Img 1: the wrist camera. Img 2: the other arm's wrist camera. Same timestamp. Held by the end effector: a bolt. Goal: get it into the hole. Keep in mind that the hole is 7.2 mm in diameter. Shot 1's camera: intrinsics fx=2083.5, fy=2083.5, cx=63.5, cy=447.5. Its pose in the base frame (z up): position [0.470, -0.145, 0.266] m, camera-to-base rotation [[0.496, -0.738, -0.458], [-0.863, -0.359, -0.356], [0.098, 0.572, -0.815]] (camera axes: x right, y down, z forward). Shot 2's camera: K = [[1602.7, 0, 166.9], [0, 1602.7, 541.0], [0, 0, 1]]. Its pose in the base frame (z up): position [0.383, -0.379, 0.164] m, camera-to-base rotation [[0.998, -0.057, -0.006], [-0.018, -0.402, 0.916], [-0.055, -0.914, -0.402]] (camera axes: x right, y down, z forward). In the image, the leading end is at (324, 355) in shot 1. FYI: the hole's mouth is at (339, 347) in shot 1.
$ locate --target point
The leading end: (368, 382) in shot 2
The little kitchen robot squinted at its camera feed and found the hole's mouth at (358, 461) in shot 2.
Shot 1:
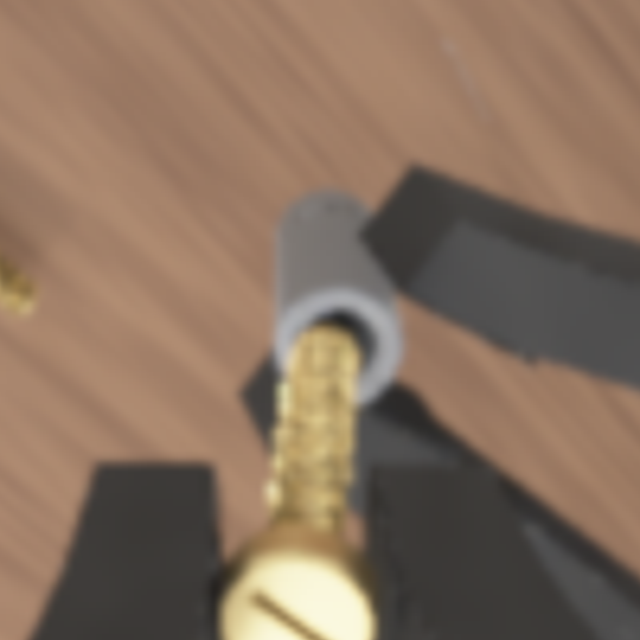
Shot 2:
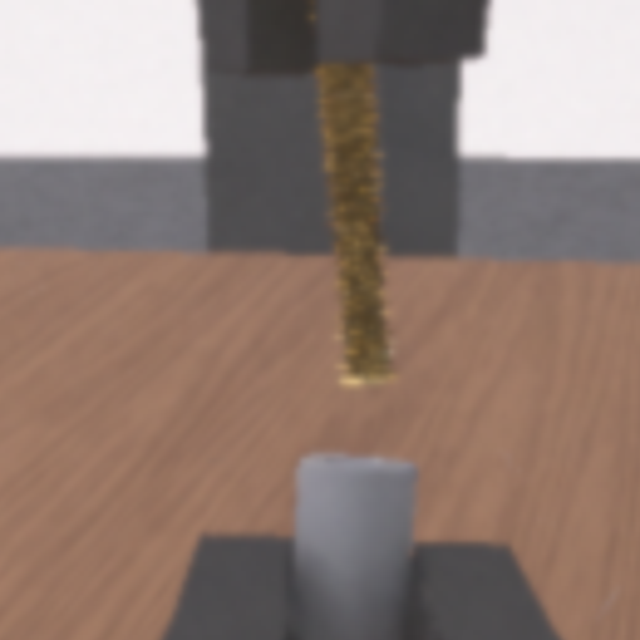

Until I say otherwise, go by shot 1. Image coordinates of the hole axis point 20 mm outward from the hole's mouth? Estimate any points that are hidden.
(347, 425)

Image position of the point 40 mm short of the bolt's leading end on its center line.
(297, 599)

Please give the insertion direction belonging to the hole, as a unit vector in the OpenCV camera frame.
[0.09, -0.37, 0.93]

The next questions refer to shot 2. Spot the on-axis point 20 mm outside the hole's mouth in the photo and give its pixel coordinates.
(373, 255)

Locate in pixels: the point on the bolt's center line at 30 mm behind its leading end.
(345, 72)

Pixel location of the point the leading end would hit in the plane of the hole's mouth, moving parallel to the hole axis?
(363, 459)

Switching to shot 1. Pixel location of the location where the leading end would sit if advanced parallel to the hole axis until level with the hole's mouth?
(322, 328)

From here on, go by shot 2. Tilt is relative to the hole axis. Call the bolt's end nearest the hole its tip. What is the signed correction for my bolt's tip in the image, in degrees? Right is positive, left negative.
-8°

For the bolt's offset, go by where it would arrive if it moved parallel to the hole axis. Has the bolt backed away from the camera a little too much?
Yes

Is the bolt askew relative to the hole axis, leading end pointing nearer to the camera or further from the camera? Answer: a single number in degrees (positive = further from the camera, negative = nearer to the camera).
1

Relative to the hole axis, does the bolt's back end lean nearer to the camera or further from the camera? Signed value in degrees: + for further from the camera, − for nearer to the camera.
-1
